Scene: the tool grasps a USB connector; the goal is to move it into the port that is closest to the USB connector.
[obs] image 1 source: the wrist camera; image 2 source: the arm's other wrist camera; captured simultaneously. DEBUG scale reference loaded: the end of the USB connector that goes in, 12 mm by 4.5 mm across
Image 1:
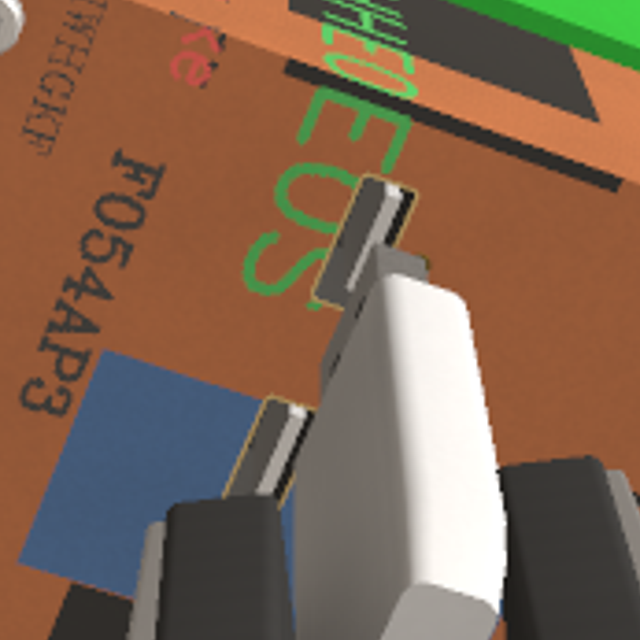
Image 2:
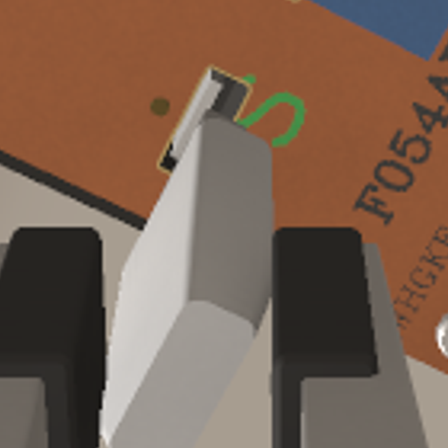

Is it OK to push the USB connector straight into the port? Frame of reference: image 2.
Yes. It's lined up and straight, so slide it straight in.
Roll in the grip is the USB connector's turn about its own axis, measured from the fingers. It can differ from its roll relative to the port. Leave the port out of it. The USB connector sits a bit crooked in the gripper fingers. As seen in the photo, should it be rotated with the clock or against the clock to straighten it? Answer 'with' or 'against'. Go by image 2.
against
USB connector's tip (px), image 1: (371, 312)
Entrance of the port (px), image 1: (364, 245)
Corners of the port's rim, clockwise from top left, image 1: (365, 175), (416, 193), (363, 313), (312, 296)
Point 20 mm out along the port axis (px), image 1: (374, 358)
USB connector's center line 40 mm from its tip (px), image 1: (400, 617)
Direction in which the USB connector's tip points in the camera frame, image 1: [-0.07, -0.31, 0.95]
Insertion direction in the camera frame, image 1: [-0.07, -0.31, 0.95]
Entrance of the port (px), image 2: (204, 127)
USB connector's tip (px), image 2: (199, 168)
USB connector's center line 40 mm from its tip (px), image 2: (184, 347)
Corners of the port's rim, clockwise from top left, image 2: (209, 67), (250, 87), (198, 185), (159, 166)
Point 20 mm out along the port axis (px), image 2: (198, 195)
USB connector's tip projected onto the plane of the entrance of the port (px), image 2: (203, 127)
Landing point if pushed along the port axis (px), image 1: (365, 245)
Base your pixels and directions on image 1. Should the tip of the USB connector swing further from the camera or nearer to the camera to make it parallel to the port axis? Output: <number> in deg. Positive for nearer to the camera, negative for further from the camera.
0
